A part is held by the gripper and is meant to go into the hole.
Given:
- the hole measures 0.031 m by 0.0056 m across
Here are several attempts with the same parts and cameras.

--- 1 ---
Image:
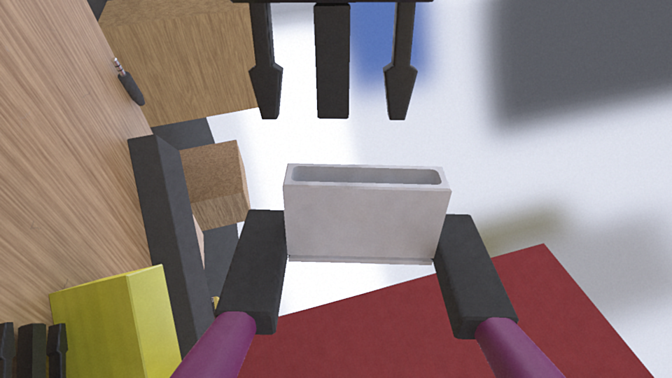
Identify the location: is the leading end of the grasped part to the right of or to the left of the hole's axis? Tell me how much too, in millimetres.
left, 7.1 mm
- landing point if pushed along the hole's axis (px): [332, 173]
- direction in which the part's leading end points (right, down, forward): [0.01, 0.87, 0.50]

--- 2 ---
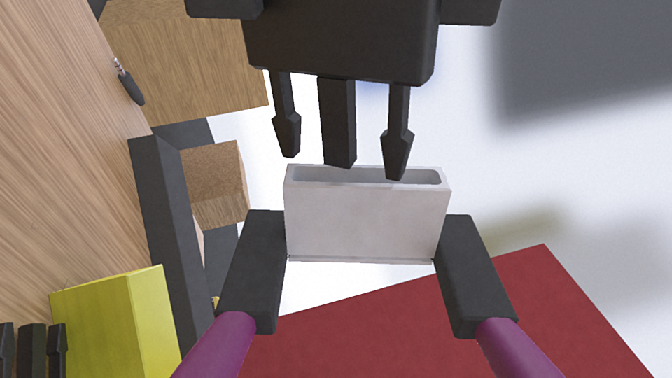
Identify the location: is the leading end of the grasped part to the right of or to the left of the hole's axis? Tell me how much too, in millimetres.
left, 5.5 mm
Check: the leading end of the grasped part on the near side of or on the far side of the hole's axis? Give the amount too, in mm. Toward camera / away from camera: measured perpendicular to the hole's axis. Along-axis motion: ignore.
far side, 0.9 mm
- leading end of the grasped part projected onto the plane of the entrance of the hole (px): [340, 171]
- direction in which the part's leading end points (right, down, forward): [0.05, 0.79, 0.61]

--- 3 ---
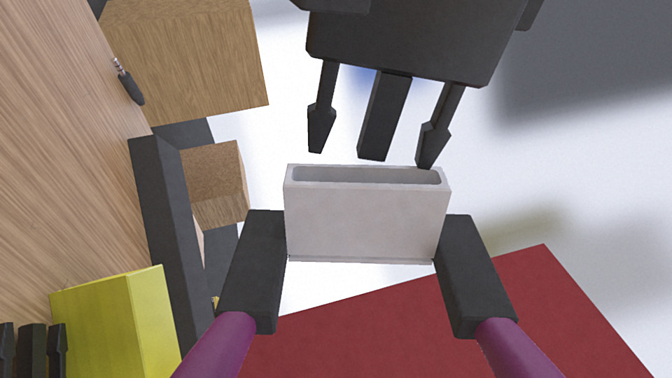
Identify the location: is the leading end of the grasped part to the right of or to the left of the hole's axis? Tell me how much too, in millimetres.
right, 0.4 mm
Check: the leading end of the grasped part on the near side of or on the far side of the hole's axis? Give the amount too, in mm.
far side, 3.4 mm
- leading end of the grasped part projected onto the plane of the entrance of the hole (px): [368, 166]
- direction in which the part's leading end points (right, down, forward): [-0.19, 0.77, 0.61]
